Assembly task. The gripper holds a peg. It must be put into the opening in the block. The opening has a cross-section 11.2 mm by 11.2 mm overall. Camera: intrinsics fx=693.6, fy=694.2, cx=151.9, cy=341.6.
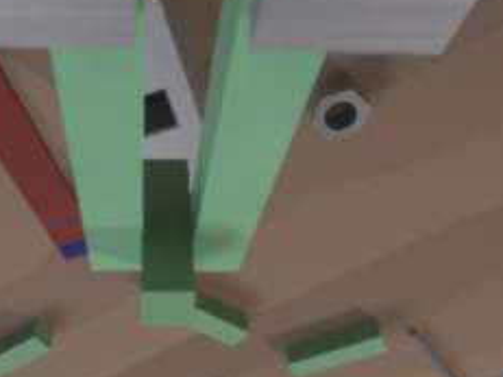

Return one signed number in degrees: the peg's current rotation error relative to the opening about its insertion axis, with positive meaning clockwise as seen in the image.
21
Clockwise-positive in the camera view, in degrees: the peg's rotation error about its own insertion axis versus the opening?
21°
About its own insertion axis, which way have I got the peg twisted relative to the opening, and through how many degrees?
Clockwise, through 21 degrees.
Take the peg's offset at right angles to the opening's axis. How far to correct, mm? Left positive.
3 mm
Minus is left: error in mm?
3 mm
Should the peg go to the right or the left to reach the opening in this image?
The left
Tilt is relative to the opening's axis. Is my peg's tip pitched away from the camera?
No.
